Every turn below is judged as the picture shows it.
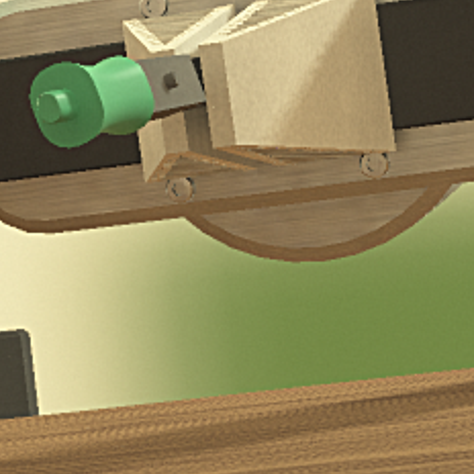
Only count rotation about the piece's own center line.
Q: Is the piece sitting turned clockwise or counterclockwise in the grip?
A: Counterclockwise
